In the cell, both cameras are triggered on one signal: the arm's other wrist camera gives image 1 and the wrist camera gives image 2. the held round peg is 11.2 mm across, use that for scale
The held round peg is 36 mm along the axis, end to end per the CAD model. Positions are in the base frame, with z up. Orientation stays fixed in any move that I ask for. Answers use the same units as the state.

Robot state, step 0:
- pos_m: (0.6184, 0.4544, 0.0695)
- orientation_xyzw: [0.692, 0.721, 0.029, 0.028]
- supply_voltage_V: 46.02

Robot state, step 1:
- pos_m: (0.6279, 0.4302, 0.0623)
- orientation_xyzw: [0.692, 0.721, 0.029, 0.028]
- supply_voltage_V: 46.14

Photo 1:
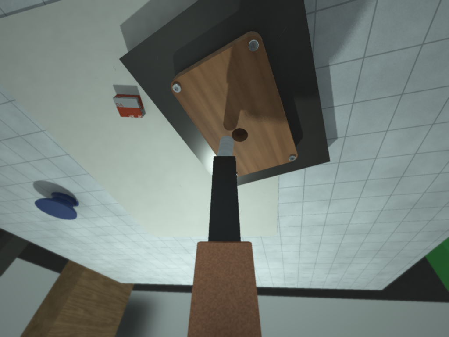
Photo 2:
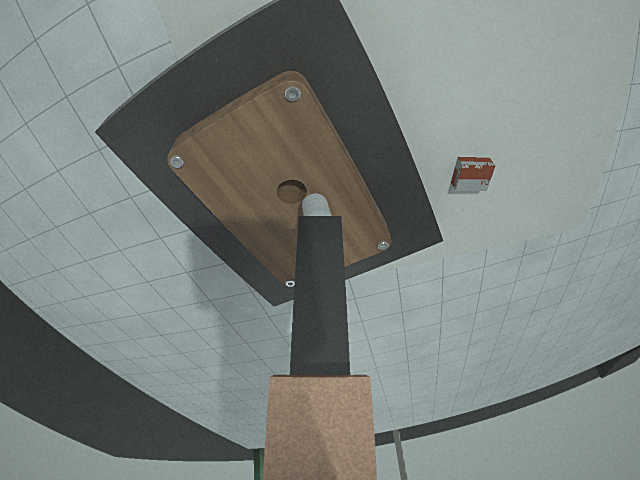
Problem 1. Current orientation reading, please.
[0.692, 0.721, 0.029, 0.028]

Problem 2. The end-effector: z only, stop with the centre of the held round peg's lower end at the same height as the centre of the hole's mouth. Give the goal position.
(0.6279, 0.4302, 0.0528)

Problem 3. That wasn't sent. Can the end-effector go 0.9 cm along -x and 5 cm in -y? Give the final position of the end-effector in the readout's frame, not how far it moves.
(0.6189, 0.3802, 0.0623)

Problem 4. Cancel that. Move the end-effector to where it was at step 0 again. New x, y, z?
(0.6184, 0.4544, 0.0695)
